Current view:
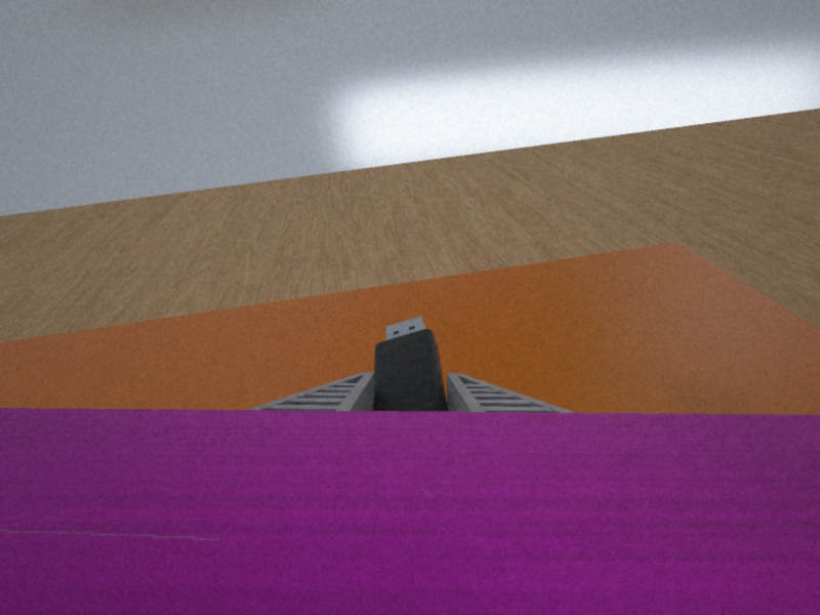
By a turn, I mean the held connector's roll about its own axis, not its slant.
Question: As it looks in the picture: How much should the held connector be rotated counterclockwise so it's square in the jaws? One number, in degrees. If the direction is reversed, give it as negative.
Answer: -18
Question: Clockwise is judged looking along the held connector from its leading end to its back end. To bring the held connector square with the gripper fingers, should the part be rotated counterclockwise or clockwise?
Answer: counterclockwise
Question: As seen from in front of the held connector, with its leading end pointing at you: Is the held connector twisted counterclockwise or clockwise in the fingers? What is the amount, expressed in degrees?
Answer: clockwise, 18 degrees
